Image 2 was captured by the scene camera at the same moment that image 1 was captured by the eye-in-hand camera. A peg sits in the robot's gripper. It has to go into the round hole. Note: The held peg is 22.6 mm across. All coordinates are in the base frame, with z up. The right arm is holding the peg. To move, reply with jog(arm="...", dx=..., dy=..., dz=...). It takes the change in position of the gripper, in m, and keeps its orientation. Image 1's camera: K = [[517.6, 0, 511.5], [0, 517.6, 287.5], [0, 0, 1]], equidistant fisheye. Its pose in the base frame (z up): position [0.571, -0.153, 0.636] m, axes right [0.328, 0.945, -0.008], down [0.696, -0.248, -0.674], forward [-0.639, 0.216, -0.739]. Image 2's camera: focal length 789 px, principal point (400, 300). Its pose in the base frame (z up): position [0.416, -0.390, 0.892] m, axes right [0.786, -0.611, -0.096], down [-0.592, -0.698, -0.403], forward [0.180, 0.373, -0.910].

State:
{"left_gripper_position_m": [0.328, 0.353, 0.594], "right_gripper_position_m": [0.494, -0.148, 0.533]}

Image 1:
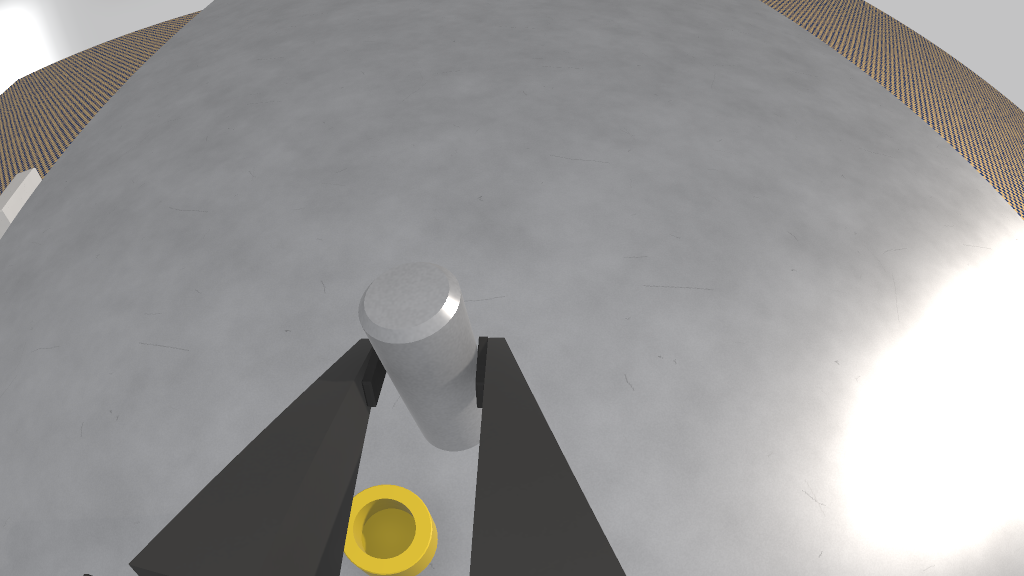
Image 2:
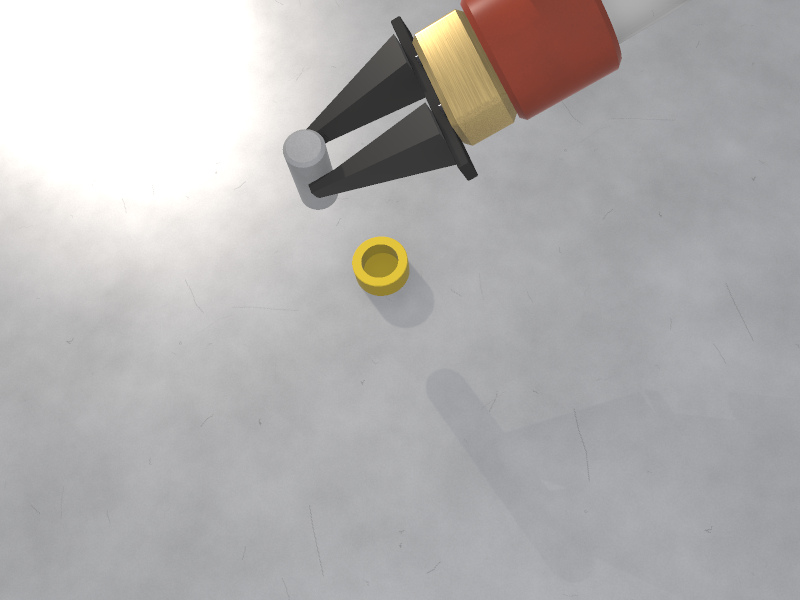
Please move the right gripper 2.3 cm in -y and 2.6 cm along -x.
jog(arm="right", dx=-0.026, dy=-0.023, dz=0.000)

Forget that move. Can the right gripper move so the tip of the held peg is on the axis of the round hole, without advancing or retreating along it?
jog(arm="right", dx=0.010, dy=-0.036, dz=0.000)
